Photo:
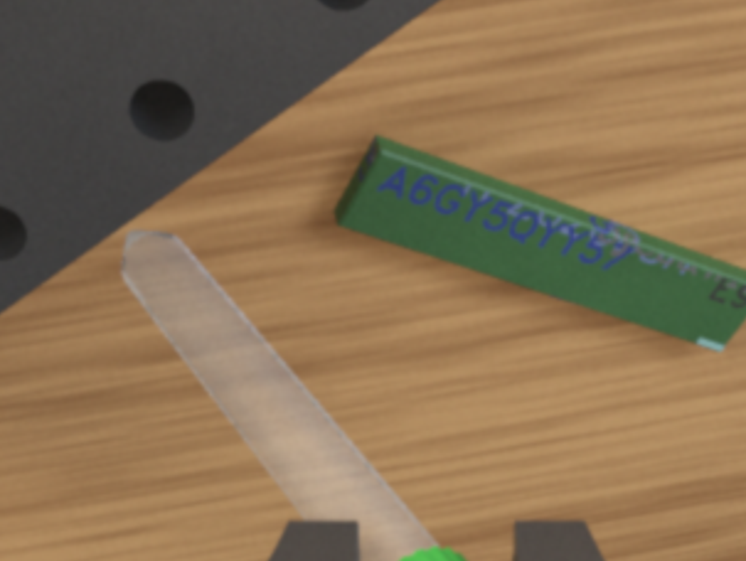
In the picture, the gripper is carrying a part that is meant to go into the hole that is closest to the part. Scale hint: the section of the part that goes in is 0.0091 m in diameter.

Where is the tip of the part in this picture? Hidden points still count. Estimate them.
(134, 237)
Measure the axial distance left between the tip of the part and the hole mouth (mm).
32.9 mm
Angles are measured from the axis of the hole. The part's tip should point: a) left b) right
b
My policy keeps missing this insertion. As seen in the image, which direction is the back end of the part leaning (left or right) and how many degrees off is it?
Right, 22.0 degrees
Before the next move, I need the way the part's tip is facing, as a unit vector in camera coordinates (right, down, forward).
[-0.46, -0.54, 0.70]
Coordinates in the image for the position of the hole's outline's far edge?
(158, 140)
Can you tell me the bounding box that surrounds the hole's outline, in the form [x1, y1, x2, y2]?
[129, 79, 194, 141]
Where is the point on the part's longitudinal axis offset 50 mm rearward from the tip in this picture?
(284, 426)
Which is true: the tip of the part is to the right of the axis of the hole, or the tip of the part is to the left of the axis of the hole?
Left
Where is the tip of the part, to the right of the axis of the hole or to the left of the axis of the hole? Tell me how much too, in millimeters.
Left, 2.1 mm
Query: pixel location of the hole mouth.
(162, 110)
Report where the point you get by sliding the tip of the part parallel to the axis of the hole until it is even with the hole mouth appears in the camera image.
(145, 136)
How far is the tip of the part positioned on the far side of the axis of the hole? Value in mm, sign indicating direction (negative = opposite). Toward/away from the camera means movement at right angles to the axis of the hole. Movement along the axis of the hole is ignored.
4.4
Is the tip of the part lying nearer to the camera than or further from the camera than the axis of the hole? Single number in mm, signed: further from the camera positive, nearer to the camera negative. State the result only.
4.4
